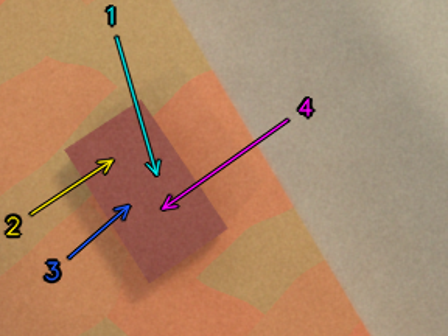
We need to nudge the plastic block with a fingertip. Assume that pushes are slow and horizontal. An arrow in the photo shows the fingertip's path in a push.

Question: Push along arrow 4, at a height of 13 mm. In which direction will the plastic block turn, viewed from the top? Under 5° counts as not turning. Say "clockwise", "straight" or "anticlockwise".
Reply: clockwise

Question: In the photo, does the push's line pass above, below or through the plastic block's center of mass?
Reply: Below it

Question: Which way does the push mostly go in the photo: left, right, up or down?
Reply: left

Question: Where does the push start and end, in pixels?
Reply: From [287, 120] to [163, 208]
